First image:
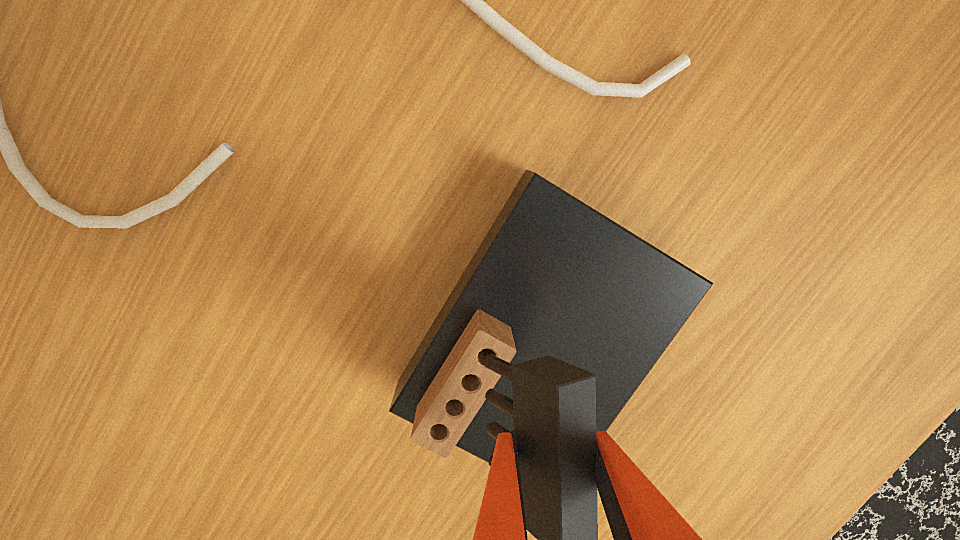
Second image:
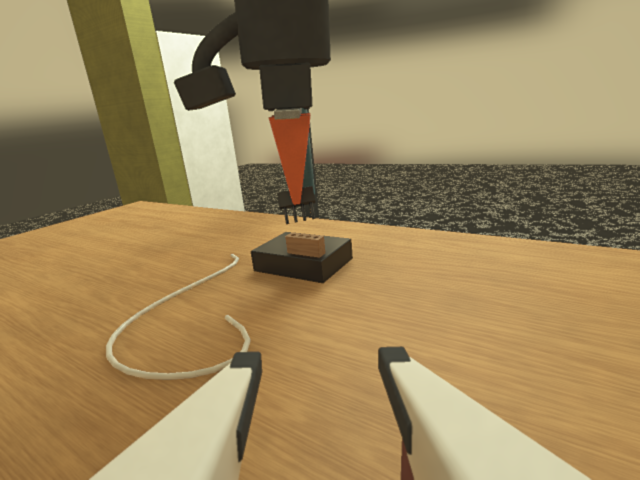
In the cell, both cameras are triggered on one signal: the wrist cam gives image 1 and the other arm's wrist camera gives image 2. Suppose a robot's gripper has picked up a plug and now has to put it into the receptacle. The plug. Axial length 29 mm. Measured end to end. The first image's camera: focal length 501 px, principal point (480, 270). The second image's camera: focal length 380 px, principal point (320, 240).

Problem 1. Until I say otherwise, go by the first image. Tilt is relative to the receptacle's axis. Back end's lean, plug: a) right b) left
a
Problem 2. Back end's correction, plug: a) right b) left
b
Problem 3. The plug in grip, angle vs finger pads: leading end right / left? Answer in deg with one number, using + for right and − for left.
-31
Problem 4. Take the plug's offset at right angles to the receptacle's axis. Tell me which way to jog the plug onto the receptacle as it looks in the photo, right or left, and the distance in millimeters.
Left, 7 millimeters
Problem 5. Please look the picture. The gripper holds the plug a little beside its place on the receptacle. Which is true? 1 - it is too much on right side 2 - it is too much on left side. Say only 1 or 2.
1
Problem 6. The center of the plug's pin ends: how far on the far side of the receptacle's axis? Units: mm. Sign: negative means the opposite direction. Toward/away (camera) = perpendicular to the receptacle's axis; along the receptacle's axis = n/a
-2
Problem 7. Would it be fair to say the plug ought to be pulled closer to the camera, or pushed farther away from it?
pushed
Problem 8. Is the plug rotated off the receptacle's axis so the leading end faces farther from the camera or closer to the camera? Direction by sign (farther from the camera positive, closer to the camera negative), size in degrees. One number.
6
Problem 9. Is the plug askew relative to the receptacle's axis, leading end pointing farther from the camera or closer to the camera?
Farther
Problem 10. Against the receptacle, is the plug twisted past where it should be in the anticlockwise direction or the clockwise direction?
anticlockwise
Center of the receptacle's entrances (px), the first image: (462, 396)
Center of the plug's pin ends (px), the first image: (491, 411)
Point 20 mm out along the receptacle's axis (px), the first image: (461, 441)
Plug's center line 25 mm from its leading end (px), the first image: (563, 458)
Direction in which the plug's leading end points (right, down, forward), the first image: [-0.51, -0.10, 0.85]
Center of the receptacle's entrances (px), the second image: (304, 236)
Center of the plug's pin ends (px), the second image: (300, 221)
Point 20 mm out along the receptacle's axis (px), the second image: (301, 214)
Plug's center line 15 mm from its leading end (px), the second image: (297, 205)
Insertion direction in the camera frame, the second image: [0.09, 0.94, 0.33]
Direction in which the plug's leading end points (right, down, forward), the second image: [0.18, 0.97, -0.17]
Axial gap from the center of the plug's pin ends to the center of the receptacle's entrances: 12 mm
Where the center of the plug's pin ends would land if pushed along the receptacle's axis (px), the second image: (302, 233)
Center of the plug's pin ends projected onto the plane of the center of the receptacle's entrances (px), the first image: (489, 387)
